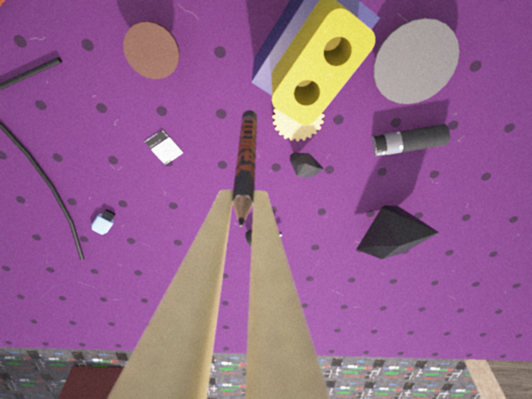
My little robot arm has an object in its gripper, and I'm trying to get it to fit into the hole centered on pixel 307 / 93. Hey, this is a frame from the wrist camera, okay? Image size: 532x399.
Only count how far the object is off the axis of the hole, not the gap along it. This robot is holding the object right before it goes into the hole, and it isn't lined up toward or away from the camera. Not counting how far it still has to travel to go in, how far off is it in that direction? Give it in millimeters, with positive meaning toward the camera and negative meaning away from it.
-5.1 mm

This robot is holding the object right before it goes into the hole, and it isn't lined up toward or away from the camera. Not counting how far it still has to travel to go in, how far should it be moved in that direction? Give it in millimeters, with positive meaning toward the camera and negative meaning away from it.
+5.1 mm

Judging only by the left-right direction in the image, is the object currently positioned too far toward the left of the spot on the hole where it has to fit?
Yes
